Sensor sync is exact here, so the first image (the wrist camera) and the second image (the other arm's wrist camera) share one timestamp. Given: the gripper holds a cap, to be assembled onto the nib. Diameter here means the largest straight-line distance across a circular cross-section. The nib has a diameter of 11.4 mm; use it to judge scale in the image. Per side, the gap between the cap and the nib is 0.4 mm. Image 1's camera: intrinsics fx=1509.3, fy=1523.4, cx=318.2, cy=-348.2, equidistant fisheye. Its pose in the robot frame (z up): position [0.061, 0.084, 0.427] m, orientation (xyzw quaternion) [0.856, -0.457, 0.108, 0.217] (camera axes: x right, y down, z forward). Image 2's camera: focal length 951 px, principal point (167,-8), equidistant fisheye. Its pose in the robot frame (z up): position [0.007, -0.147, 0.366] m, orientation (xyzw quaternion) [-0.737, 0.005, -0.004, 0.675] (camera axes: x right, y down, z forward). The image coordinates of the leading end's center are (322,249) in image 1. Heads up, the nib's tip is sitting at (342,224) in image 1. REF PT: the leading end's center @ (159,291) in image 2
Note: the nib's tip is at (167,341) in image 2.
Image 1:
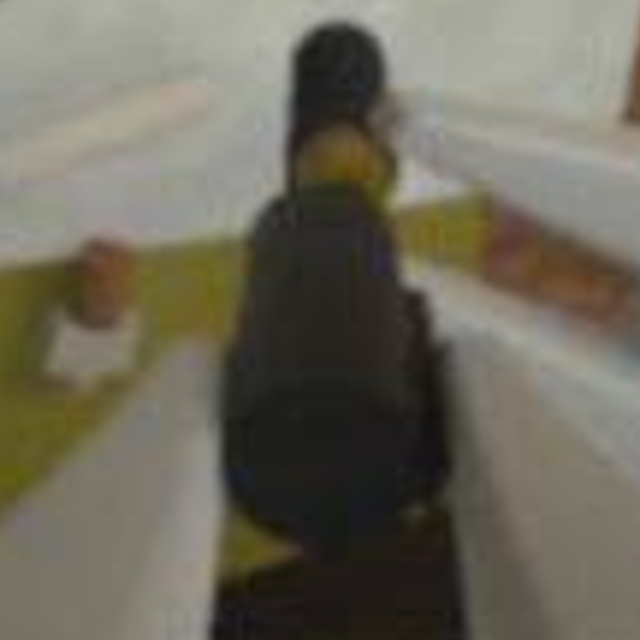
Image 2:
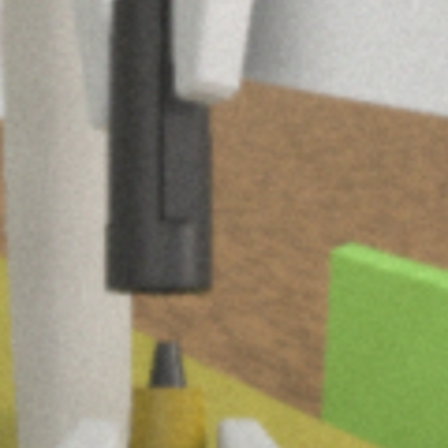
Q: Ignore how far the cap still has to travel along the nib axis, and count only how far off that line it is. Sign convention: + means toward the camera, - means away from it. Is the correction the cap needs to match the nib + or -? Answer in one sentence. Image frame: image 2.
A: The correction is +.

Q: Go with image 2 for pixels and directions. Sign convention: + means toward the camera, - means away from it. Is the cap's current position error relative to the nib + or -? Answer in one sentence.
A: The error is -.

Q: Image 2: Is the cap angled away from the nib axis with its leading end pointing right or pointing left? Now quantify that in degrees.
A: 0°

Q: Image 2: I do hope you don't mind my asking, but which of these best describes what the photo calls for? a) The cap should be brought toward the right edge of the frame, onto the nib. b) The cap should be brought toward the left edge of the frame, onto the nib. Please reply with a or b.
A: a

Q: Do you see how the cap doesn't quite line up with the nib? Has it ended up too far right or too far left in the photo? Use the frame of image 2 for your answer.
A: It's ended up too far left.
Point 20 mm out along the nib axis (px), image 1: (345,298)
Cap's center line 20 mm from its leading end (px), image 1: (322,330)
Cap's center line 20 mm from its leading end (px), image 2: (159,160)
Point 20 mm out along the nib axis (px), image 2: (167,206)
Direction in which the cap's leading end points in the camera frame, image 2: [0.00, 0.92, -0.39]
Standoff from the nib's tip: 7.4 mm
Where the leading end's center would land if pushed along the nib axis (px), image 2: (158,341)
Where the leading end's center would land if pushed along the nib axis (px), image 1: (322,223)
